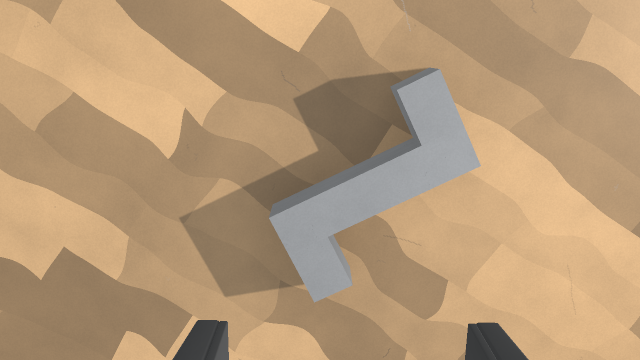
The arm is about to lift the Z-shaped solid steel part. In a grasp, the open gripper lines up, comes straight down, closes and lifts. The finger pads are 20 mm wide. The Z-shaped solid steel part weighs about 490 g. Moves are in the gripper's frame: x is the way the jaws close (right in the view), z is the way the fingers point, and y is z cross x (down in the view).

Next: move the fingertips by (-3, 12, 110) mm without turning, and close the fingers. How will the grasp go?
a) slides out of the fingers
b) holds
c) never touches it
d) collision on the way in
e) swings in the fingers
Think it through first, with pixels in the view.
Open fingertips: (260, 248) and (394, 249)
Their height above the table: 5 mm
Way in: clear.
The fingers overlap it by 16 mm from their tips.
Width at the pads: 32 mm
Once gripped, the pads press on it head-on.
Weight: about 490 g
Center of mass: (371, 186), 41 mm horizontally from the middle of where it's gripped
The pads can hold that.
Answer: b
